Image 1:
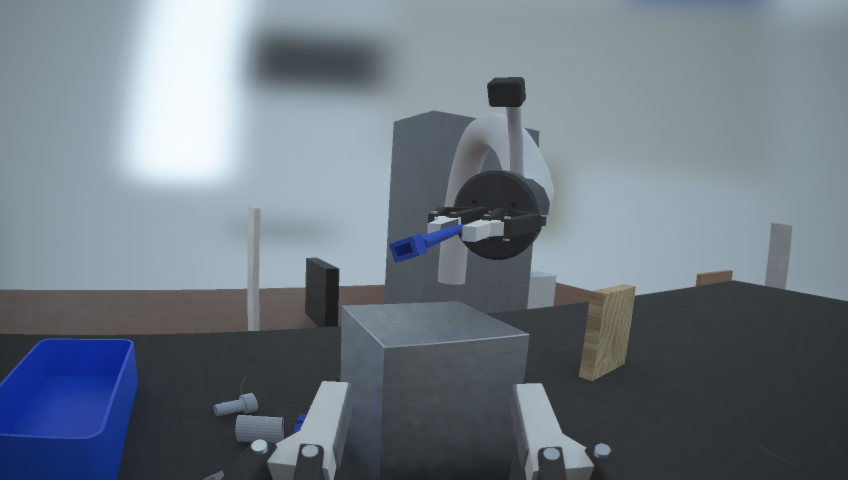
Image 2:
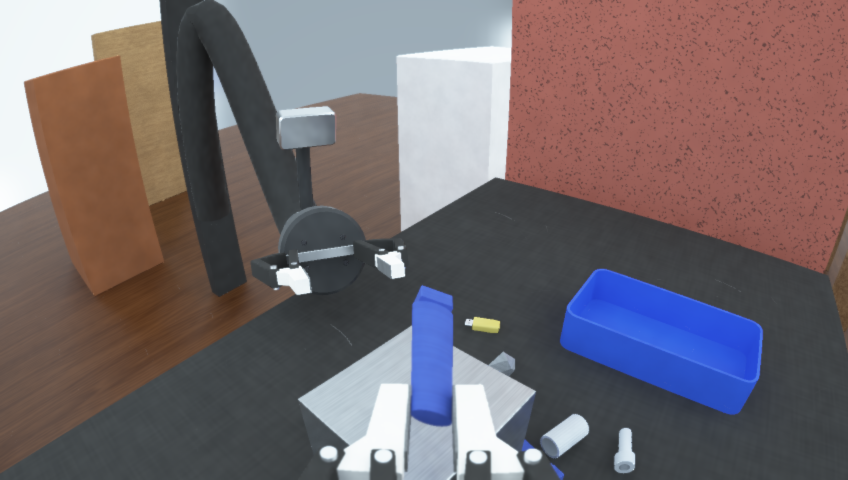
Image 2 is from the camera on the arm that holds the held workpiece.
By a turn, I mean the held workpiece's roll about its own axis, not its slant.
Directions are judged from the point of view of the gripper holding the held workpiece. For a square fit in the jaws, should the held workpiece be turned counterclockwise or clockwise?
counterclockwise

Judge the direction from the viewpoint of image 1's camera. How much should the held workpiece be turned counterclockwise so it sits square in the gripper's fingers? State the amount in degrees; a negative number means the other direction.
-22

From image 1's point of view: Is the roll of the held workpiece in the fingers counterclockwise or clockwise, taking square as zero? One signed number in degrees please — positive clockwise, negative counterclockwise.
-22

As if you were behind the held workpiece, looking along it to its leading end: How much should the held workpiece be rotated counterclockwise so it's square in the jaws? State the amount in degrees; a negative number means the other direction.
22
